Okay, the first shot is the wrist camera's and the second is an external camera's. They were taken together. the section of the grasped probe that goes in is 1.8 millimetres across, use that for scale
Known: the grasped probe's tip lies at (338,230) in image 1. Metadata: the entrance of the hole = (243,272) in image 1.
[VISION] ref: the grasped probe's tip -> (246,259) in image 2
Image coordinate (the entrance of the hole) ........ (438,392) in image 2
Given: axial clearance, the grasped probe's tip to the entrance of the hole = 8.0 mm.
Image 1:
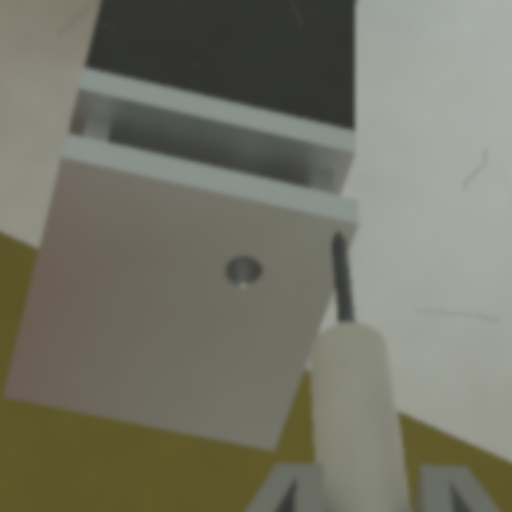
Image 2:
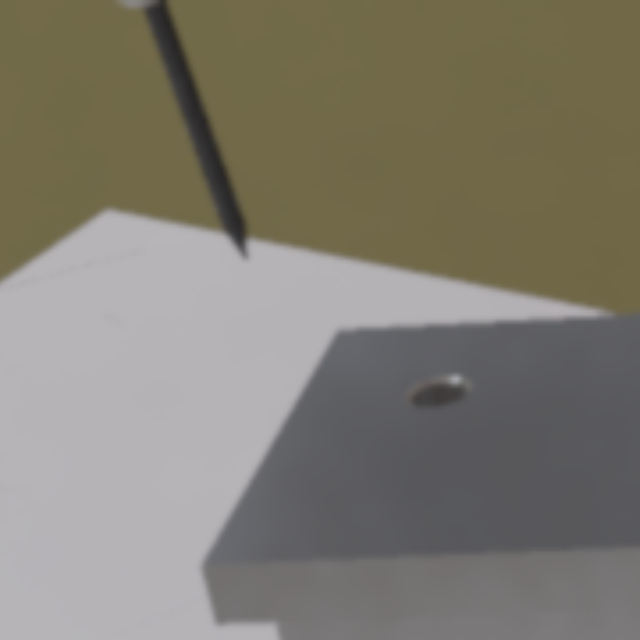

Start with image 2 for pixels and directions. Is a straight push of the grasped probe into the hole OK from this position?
Not yet. Swing the grasped probe's tail end 6 degrees to the right and 2 degrees nearer to the camera, pivoting on its tip. Shift the grasped probe 11.6 mm to the right and 12.3 mm nearer to the camera. Then slide it straight in.
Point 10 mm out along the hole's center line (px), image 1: (240,327)
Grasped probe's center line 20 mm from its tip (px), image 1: (347,336)
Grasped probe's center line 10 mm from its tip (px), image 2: (202,136)
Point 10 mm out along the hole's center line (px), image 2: (412,268)
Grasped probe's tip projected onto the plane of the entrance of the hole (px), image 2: (269,355)
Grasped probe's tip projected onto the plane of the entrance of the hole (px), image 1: (336,188)

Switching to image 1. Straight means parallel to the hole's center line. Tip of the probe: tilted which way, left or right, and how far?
2° to the left
